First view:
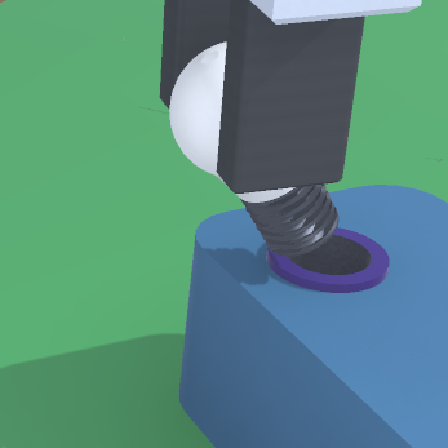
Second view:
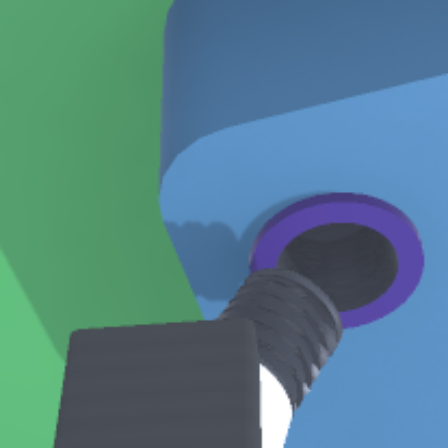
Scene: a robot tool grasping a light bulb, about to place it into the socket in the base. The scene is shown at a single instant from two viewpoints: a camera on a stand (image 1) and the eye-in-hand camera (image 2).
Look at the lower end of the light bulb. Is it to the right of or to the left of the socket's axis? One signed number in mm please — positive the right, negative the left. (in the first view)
-4.2
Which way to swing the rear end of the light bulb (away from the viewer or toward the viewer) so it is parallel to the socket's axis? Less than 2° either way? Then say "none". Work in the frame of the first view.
Away
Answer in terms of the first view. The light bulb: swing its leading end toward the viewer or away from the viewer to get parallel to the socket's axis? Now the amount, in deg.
Toward, 16°
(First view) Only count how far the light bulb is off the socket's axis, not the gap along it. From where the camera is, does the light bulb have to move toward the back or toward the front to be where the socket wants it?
back
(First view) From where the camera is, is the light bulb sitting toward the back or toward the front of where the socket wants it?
front
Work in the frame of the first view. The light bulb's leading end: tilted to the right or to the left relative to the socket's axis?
Right
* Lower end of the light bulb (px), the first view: (303, 230)
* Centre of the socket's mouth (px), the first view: (327, 253)
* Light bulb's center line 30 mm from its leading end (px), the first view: (222, 81)
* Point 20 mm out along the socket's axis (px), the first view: (347, 136)
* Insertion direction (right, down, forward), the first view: [0.00, 0.84, 0.55]
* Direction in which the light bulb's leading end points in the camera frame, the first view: [0.52, 0.66, 0.54]
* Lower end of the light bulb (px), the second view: (294, 308)
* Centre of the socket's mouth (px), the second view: (337, 268)
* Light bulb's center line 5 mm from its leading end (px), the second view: (271, 341)
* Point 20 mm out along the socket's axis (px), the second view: (358, 415)
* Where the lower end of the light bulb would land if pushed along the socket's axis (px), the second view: (291, 276)
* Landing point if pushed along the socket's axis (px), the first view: (299, 258)
